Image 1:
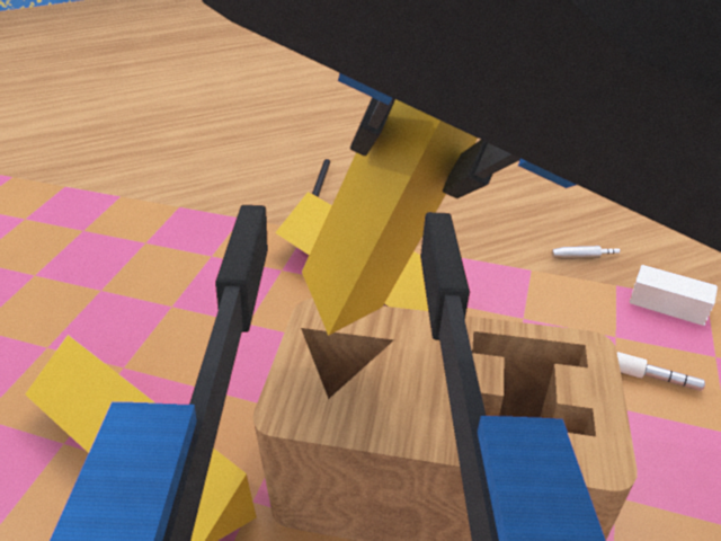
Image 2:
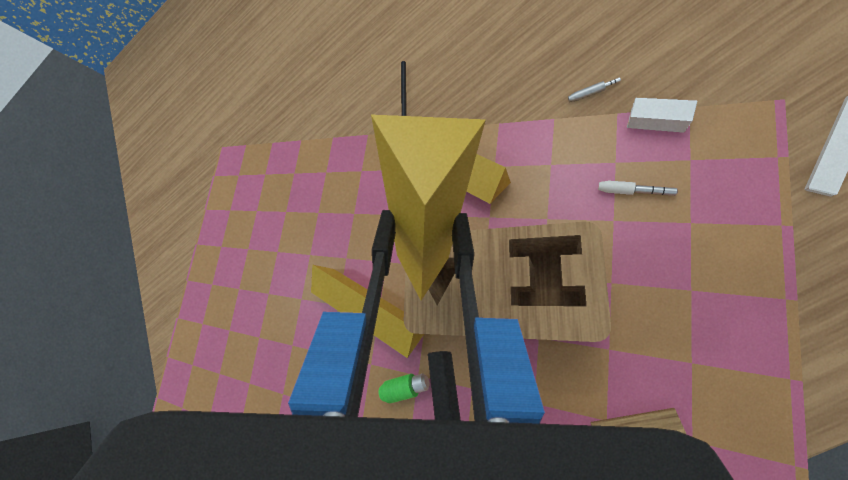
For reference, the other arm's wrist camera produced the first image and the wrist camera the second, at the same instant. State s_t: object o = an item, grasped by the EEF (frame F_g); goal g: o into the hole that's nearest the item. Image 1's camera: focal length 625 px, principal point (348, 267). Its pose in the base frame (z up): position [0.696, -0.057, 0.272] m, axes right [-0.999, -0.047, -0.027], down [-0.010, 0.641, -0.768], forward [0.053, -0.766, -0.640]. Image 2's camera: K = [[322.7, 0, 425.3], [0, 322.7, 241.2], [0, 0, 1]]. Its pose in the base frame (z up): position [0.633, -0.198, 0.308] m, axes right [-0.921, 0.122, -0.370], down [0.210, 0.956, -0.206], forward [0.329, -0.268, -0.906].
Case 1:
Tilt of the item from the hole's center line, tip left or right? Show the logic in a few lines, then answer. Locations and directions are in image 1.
Tip at (337, 304)
50 mm back along its center line: (390, 201)
If it were straight, that would be at (332, 199)
The difference has a component of 58.2 px right
At about 2.83 px/mm, that's 58.2 / 2.83 = 20.6 mm
Its rear end leans asin(20.6 / 50) = 24° that way, so its tip points left
Answer: left
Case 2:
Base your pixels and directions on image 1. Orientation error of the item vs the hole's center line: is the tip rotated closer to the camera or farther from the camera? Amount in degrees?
closer, 4 deg
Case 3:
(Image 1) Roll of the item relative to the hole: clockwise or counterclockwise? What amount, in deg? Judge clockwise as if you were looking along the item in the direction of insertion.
counterclockwise, 1 deg
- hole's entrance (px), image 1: (341, 354)
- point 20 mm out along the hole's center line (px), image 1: (339, 321)
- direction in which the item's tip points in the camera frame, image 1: [-0.38, 0.76, 0.52]
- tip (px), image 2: (422, 271)
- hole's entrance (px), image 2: (437, 273)
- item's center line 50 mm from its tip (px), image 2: (423, 245)
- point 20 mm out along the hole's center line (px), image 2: (428, 270)
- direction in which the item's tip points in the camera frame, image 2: [-0.02, 0.37, 0.93]
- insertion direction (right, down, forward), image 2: [0.37, 0.21, 0.91]
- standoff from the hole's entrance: 31.5 mm
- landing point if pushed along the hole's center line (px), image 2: (437, 276)
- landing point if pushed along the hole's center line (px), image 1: (340, 357)
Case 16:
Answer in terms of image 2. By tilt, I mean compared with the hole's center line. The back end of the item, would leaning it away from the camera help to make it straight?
Yes
